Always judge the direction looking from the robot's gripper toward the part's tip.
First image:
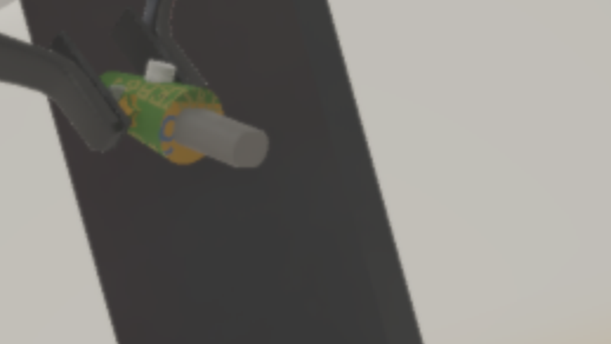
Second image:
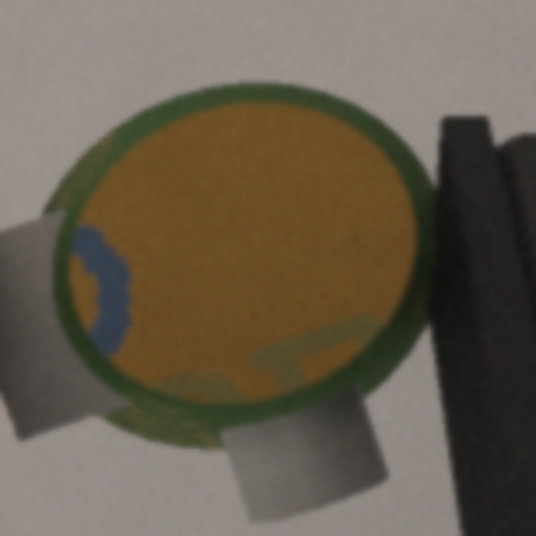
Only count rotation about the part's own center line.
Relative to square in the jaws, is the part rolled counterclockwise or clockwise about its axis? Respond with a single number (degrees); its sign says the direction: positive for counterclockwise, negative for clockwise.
19
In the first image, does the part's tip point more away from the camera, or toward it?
toward
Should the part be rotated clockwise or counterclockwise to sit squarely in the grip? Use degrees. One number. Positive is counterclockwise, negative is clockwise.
-19
